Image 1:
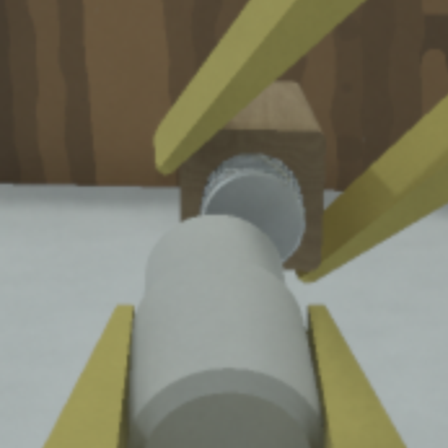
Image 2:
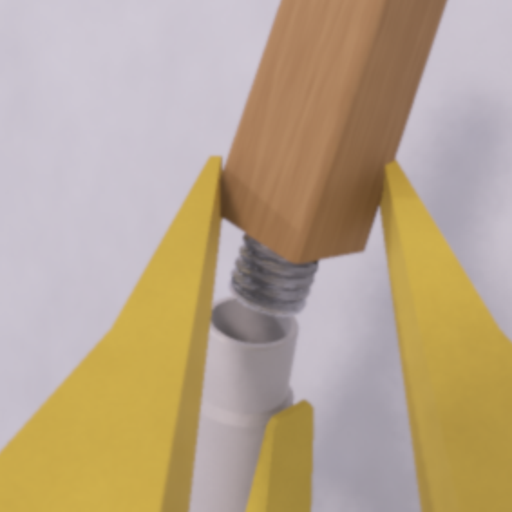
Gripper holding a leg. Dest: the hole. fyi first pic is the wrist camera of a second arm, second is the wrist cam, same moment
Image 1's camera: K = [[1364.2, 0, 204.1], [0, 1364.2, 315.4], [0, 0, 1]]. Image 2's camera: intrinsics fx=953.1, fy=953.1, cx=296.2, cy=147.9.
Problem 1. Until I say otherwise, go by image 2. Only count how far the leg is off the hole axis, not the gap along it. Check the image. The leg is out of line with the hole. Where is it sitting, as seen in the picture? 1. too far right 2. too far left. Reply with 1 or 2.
1
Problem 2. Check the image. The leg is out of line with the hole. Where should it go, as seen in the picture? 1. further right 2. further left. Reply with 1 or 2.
2
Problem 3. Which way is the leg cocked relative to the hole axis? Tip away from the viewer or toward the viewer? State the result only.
toward
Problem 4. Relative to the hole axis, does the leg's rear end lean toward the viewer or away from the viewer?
away
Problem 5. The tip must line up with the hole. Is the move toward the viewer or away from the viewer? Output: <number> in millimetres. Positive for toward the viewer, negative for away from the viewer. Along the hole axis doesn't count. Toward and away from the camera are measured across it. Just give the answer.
-6.9
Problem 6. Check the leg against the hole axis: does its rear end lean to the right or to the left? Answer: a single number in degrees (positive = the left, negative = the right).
-9
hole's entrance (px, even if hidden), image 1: (214, 276)
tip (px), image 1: (252, 223)
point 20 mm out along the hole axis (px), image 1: (210, 219)
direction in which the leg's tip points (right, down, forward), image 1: [-0.02, 0.30, -0.95]
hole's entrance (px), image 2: (251, 320)
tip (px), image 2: (265, 297)
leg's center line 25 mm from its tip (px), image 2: (304, 180)
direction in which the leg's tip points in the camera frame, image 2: [-0.30, 0.92, 0.26]
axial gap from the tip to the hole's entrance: 9.9 mm
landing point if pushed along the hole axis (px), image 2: (258, 340)
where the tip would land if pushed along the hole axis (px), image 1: (256, 251)
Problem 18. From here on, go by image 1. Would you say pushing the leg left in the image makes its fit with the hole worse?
No
